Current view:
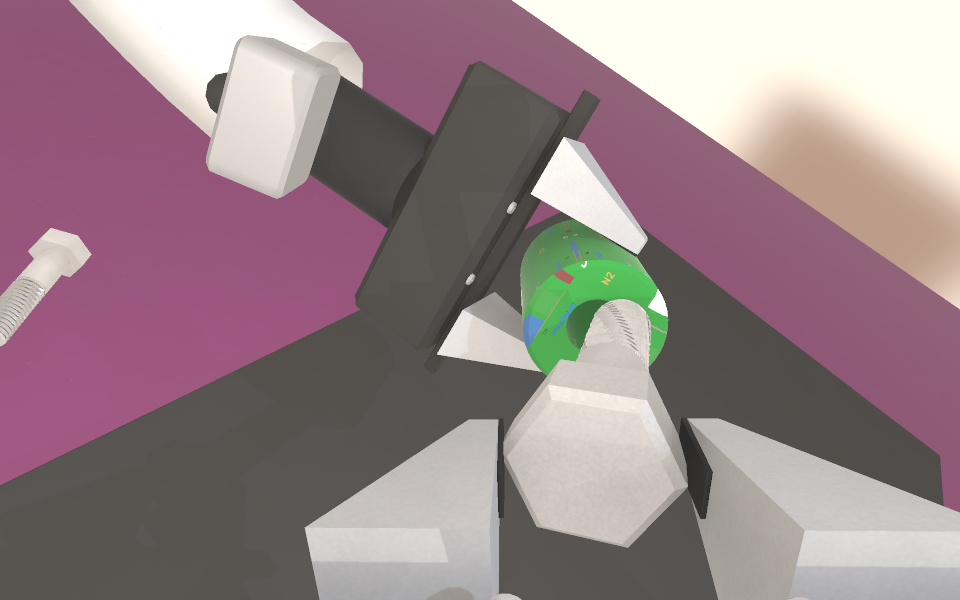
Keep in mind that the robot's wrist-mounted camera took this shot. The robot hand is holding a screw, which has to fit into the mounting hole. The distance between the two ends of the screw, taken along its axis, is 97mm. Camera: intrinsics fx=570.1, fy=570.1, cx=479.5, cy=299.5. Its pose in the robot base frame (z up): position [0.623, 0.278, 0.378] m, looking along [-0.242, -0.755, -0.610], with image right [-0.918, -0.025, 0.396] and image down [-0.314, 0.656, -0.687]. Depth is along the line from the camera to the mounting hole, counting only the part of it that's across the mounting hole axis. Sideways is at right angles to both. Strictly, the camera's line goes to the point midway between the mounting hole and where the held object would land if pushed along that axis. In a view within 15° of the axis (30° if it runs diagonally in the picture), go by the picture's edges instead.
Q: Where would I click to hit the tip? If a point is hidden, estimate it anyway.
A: [621, 325]

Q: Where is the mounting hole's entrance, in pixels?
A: [595, 326]

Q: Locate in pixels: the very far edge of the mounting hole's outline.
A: [605, 351]

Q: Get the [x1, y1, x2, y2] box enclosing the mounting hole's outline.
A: [566, 299, 625, 352]

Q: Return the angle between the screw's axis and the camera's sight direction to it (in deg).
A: 17

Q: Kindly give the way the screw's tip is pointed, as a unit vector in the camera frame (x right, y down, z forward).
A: [0.30, -0.24, 0.92]

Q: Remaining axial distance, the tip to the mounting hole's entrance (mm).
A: 3.8 mm

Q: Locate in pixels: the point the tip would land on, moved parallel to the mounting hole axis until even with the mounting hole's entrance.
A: [619, 321]

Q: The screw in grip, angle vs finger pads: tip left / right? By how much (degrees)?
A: 14° right

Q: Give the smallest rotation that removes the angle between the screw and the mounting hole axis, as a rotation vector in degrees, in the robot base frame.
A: [-1, -5, 15]

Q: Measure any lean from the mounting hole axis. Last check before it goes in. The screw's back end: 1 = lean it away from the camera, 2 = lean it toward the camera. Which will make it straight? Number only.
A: 1

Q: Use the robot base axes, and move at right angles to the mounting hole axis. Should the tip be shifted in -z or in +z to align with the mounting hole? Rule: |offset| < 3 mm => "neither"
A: -z

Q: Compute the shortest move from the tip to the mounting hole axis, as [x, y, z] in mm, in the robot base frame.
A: [6.5, 0.6, -5.4]

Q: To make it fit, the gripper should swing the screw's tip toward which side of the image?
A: Left

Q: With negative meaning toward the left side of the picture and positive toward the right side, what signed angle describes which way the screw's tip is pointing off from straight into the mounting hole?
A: +10°

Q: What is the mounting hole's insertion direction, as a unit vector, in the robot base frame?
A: [-0.15, -0.95, -0.29]
